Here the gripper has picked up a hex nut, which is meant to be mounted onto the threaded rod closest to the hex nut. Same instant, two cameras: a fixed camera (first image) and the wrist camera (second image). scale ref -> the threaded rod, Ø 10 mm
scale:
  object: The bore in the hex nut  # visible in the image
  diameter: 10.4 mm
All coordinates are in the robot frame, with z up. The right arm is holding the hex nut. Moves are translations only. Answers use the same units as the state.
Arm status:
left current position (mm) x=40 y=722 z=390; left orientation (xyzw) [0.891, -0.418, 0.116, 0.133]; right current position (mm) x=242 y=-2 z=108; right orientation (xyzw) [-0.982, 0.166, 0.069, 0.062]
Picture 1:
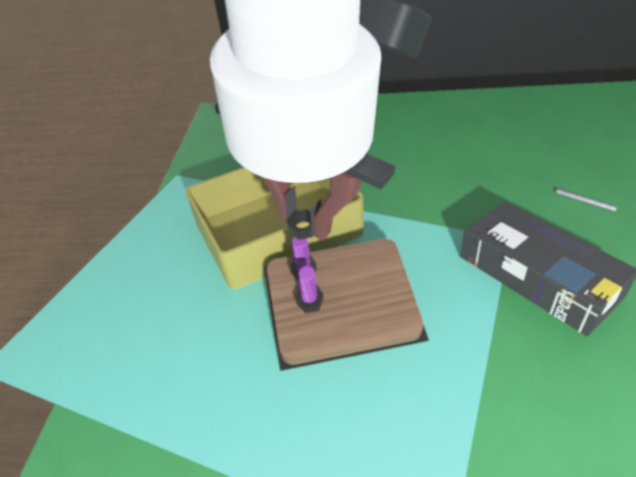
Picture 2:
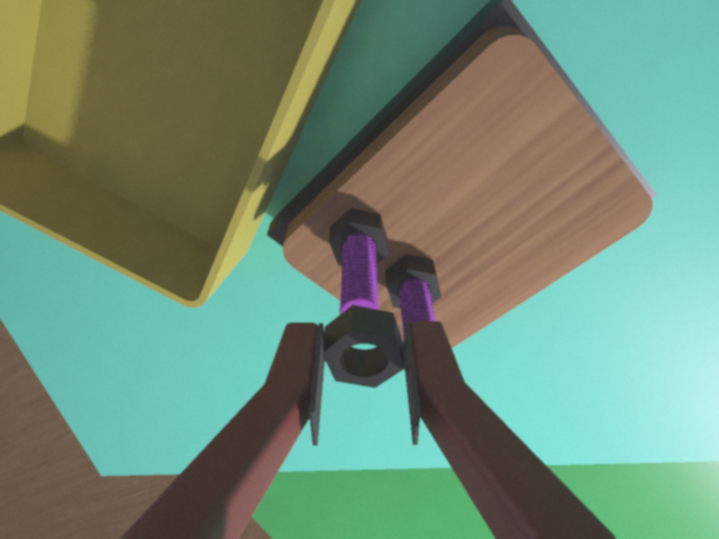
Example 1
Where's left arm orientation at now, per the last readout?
[0.891, -0.418, 0.116, 0.133]

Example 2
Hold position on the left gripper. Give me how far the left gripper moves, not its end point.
x=0 y=0 z=0
